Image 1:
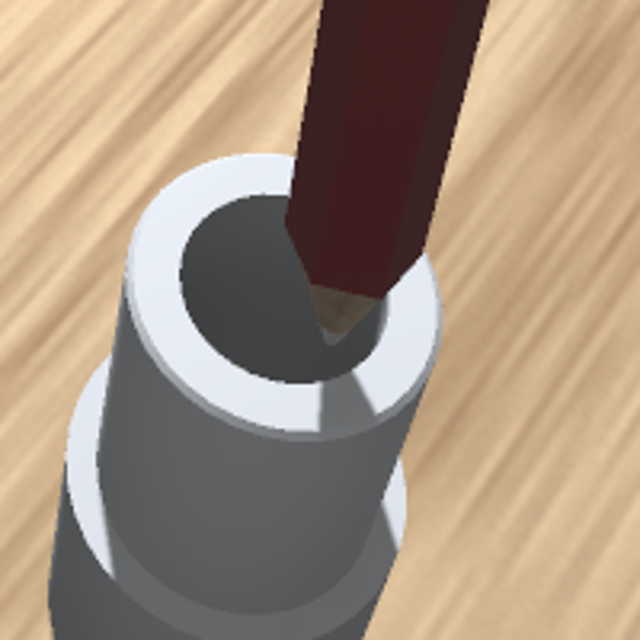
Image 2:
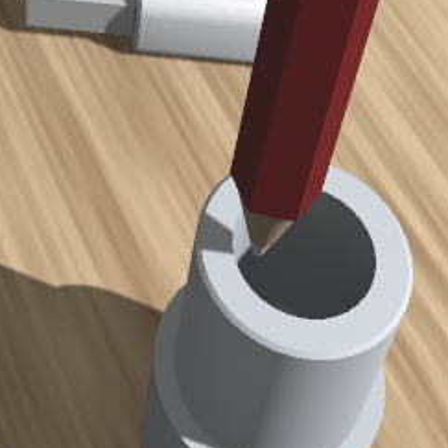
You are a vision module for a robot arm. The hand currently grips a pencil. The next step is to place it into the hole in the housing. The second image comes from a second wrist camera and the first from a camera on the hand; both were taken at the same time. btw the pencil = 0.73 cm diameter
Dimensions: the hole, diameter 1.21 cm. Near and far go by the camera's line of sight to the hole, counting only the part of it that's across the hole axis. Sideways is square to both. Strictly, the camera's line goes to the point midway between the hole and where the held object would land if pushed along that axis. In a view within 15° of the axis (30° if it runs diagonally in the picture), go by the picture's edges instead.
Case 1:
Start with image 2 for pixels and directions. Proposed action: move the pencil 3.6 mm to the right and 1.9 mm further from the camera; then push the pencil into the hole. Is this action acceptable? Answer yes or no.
No. Tilt the pencil's back end 3 degrees nearer to the camera, pivoting on its lower end. Then make that move, and slide it straight in.
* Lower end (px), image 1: (331, 339)
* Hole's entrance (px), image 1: (283, 285)
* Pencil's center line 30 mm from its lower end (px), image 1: (400, 20)
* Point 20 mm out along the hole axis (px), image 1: (336, 84)
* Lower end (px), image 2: (257, 252)
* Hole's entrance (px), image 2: (303, 249)
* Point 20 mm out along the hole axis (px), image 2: (342, 120)
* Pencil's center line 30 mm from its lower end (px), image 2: (314, 29)
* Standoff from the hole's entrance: 0.2 mm
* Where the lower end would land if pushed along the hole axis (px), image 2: (257, 253)
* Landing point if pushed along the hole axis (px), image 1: (330, 341)
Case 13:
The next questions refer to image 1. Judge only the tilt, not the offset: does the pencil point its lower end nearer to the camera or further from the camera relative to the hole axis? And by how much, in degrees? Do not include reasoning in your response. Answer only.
Further, 1 degree
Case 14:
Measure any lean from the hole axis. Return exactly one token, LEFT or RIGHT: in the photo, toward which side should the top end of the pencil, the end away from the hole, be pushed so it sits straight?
RIGHT
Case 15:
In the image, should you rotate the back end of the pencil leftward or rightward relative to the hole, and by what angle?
Rightward, 2°
